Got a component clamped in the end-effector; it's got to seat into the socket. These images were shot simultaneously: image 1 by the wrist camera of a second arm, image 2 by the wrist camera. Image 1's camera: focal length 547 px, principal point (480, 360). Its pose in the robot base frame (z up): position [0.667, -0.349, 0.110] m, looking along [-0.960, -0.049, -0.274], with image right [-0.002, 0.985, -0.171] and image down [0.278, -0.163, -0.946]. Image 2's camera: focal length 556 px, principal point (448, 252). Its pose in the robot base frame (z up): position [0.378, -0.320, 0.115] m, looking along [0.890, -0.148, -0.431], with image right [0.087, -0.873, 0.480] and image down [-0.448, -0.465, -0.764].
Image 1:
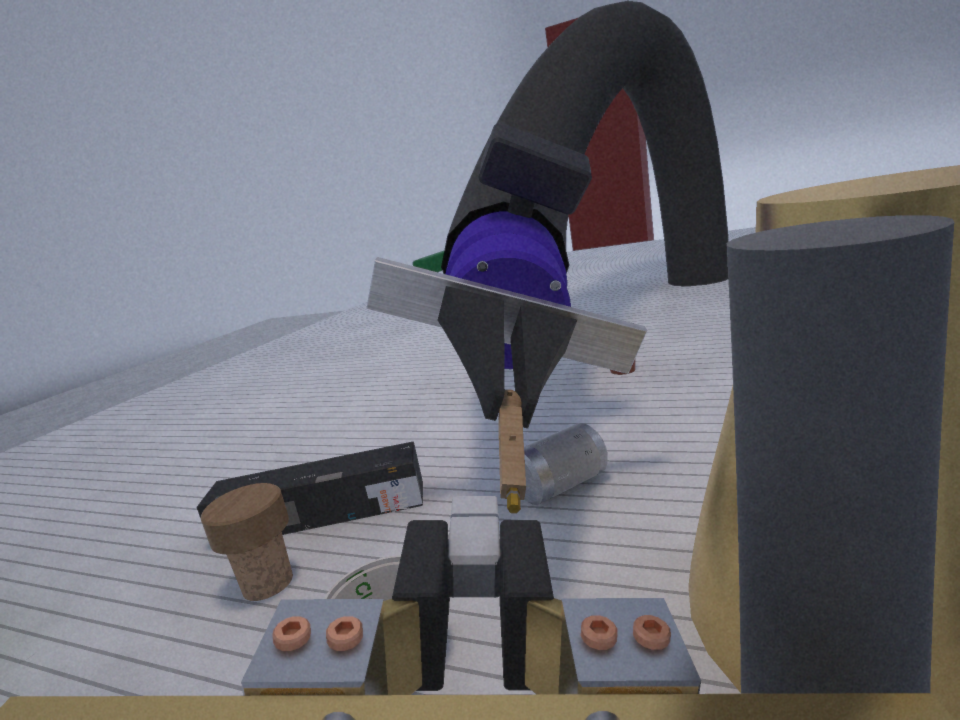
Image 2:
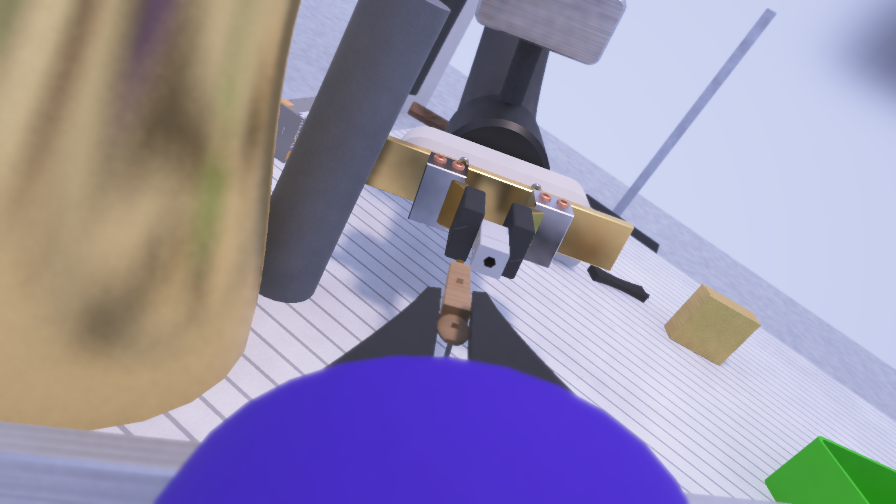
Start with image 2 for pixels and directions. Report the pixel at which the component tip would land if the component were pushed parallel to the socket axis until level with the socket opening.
(460, 257)
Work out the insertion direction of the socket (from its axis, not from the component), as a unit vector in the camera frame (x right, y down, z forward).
[0.08, -0.43, 0.90]
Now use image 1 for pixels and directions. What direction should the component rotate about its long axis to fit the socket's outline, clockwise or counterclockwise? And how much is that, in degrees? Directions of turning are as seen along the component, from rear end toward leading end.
clockwise, 5°
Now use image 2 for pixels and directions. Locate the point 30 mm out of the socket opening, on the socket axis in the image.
(488, 308)
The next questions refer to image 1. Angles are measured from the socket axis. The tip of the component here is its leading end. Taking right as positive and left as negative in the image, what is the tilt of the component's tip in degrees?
-2°
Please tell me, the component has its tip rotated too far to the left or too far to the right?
Too far to the left.
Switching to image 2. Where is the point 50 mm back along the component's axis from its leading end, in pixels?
(453, 324)
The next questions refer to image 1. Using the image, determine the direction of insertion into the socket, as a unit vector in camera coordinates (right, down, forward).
[0.00, 0.30, -0.96]
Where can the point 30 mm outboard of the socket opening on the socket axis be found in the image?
(475, 458)
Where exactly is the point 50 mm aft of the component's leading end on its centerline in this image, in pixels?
(509, 406)
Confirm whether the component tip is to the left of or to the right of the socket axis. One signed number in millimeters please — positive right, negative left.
+9.9
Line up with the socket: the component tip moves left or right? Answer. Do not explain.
left
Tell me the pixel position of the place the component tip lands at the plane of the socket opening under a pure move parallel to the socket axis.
(515, 520)
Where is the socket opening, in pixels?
(474, 514)
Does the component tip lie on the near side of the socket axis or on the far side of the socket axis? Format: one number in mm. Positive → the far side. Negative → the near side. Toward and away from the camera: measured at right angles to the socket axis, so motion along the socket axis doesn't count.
+2.3
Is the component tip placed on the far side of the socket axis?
yes
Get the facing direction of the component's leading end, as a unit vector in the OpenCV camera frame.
[-0.03, 0.45, -0.89]
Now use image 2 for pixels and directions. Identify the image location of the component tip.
(459, 264)
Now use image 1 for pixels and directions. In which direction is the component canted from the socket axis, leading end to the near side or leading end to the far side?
far side
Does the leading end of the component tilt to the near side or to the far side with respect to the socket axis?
far side
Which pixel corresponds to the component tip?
(513, 509)
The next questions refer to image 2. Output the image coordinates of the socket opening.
(489, 262)
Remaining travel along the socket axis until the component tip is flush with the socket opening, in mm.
5.3 mm
